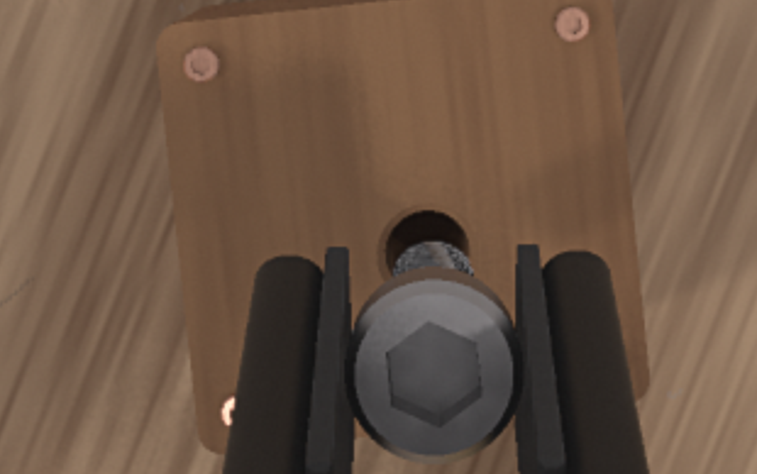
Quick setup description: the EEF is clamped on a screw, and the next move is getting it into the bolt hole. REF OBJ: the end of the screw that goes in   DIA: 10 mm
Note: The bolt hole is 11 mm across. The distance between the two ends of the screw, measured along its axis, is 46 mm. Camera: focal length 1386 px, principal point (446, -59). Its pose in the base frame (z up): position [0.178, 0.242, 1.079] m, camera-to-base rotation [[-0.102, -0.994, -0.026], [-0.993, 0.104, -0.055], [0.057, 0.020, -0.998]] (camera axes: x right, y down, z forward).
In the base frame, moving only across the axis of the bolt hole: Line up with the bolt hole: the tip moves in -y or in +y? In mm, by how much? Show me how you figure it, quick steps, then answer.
Move right ≈ 0.0 mm, along [-0.10, -0.99, 0.00]
Move down in the image ≈ -0.1 mm, along [-0.99, 0.10, 0.00]
y: 0.0 × -0.99 + -0.1 × 0.1 = 0.0 mm
=> 0.0 mm

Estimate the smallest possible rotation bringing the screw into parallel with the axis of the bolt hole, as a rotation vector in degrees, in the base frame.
[2, -6, 0]

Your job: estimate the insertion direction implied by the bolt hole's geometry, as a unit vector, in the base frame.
[0.00, 0.00, -1.00]

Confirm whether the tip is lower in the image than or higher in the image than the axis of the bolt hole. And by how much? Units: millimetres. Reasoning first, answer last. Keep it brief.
Tip at (432, 282), bolt hole at (427, 254)
Gap along the axis ≈ 13.2 mm
Pushed straight in, it lands at (428, 255)
Its miss has a component of 0.6 px down in the image
Scale that way ≈ 7.78 px/mm
Offset = 0.6 / 7.78 = 0.1 mm
=> 0.1 mm lower

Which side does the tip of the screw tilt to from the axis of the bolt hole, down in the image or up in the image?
Down
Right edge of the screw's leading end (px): (473, 282)
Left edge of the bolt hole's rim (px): (385, 255)
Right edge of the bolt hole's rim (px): (470, 253)
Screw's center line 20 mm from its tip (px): (433, 314)
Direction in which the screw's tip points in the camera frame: [-0.01, 0.08, 1.00]
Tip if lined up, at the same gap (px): (432, 282)
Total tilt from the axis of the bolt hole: 6°
